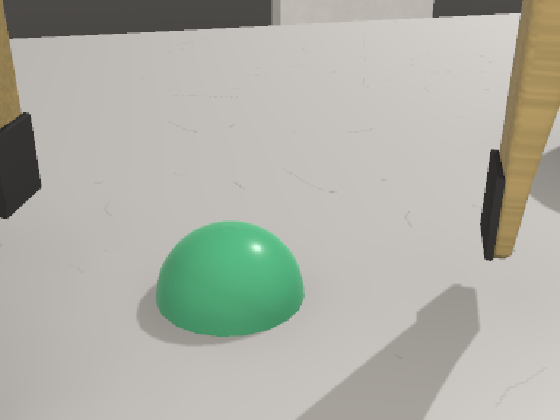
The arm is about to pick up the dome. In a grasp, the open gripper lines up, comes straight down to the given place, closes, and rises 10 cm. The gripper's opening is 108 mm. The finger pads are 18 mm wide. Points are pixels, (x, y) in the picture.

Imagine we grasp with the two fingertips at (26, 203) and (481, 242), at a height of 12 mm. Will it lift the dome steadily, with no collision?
No.
